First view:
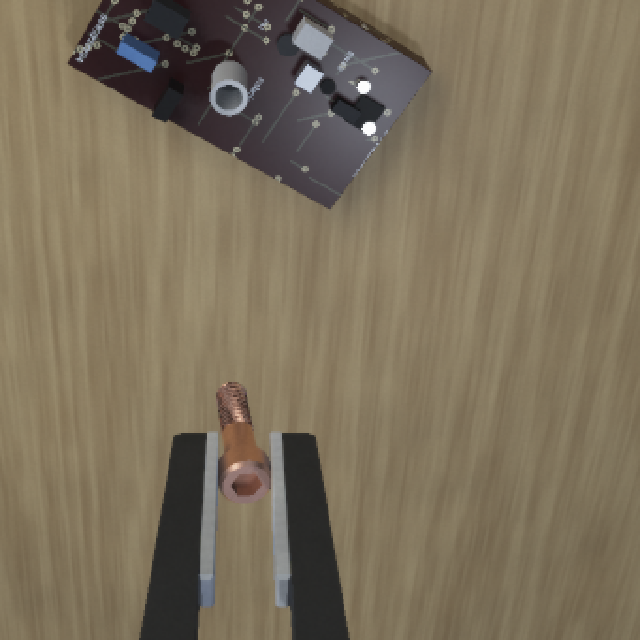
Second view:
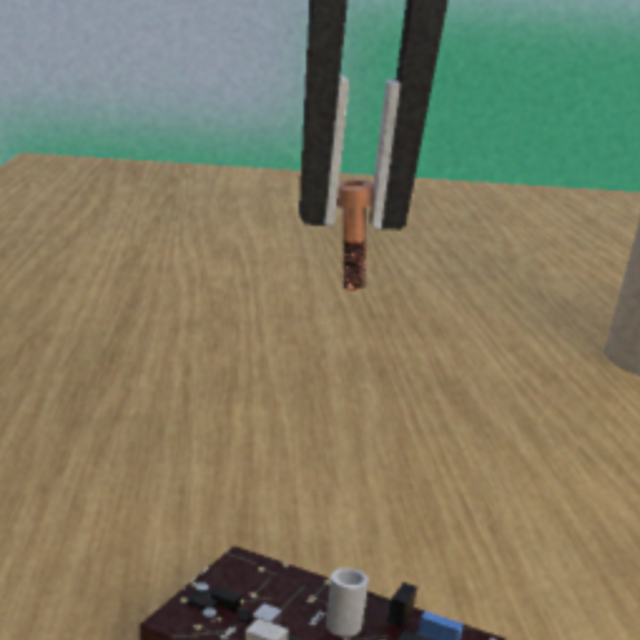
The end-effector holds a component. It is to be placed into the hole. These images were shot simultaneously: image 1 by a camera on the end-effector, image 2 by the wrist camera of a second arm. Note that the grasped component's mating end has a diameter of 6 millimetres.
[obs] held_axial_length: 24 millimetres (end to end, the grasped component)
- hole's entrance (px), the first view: (228, 97)
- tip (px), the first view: (231, 393)
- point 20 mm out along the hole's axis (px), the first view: (227, 129)
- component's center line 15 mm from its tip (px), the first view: (240, 447)
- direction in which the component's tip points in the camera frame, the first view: [-0.12, -0.37, 0.92]
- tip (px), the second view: (354, 287)
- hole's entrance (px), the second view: (350, 577)
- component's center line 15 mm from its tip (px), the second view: (354, 223)
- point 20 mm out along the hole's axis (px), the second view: (359, 507)
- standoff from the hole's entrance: 60.7 mm
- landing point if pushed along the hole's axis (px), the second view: (329, 503)
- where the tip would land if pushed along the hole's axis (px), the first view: (234, 236)
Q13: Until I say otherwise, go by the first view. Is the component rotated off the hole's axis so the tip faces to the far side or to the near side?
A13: far side
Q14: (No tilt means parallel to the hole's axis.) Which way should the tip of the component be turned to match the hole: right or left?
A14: Right
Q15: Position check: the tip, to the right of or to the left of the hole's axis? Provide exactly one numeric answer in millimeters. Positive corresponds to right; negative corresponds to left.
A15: 2.4
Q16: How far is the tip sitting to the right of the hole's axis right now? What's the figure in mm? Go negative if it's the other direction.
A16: 2.4
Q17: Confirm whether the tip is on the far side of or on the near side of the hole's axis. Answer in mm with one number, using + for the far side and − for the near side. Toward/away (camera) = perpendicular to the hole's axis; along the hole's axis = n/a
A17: 38.6
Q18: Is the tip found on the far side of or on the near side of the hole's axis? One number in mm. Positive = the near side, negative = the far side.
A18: -38.6
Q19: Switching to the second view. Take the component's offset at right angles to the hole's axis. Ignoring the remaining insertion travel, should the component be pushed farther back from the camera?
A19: No.
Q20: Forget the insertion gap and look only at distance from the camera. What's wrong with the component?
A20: Too far from the camera.
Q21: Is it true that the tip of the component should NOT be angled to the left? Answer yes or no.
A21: no
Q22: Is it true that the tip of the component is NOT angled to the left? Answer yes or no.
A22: yes
